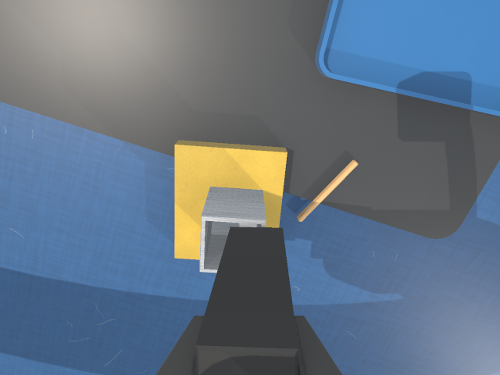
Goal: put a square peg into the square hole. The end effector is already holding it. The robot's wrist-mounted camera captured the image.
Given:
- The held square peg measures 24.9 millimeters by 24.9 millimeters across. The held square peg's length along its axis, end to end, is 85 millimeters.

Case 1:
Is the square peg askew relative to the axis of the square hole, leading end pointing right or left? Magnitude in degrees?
right, 3°

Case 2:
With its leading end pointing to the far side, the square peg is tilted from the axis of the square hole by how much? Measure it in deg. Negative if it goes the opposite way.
6

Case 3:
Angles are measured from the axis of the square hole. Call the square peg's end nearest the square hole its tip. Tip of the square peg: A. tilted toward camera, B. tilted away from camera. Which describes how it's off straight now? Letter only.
B

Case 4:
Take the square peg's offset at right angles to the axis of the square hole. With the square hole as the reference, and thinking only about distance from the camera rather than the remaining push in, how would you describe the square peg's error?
Closer to the camera than the target

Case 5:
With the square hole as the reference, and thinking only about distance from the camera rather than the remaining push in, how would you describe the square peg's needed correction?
Further from the camera

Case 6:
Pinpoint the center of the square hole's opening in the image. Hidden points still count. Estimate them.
x=231, y=247

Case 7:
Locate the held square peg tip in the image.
x=256, y=250

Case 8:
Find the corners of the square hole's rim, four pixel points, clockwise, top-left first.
x=205, y=220, x=261, y=224, x=256, y=272, x=203, y=268

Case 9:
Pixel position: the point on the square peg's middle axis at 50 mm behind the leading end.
x=252, y=310

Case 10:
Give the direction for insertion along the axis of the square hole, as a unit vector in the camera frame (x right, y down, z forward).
[0.00, -0.33, 0.94]

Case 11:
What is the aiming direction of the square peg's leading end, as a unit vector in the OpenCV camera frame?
[0.05, -0.22, 0.97]

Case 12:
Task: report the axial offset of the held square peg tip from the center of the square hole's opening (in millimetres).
4.5 mm

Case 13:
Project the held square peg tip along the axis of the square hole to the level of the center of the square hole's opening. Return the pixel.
x=256, y=246
